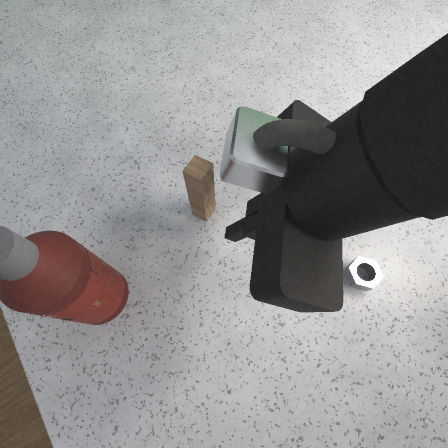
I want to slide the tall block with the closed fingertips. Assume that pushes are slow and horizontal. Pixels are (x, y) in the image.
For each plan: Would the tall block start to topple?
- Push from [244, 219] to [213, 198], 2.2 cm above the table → No.
